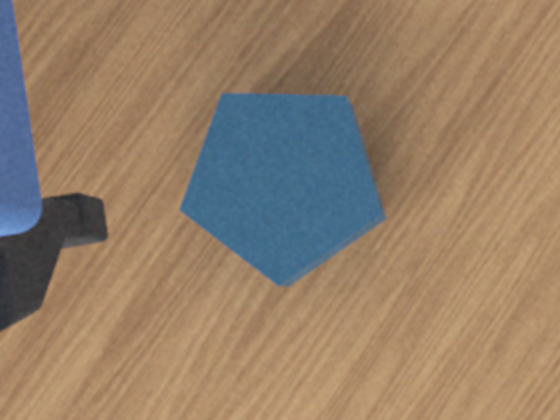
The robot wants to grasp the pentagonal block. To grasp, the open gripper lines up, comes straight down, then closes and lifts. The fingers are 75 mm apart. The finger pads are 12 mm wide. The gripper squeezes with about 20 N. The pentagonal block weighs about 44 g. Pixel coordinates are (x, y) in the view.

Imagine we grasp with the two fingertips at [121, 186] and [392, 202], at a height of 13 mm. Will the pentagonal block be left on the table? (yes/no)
no
